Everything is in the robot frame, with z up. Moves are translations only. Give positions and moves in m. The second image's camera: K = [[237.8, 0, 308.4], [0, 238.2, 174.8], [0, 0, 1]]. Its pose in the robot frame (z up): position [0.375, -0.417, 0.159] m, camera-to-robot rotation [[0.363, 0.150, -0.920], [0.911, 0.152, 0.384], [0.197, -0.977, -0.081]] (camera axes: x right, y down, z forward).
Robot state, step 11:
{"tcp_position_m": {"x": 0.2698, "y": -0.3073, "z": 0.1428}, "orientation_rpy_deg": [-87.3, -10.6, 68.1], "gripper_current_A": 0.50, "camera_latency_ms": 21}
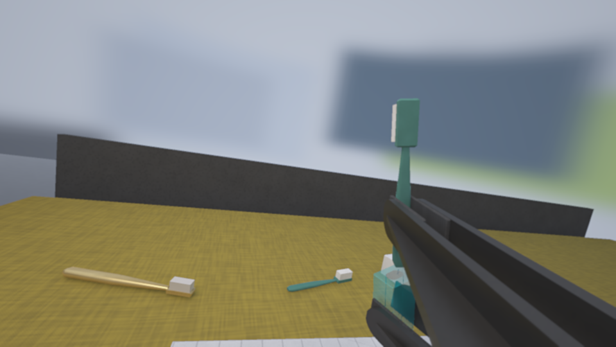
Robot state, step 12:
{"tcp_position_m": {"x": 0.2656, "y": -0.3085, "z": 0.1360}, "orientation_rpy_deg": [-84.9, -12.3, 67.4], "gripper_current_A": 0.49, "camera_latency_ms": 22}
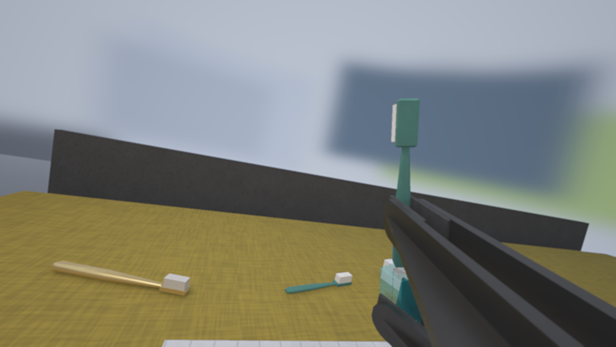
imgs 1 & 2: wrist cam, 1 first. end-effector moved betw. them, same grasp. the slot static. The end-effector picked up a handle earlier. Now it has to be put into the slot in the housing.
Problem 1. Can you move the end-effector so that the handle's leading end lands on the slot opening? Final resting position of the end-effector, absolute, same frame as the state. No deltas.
{"x": 0.2677, "y": -0.3080, "z": 0.1354}

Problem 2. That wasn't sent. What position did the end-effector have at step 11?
{"x": 0.2698, "y": -0.3073, "z": 0.1428}
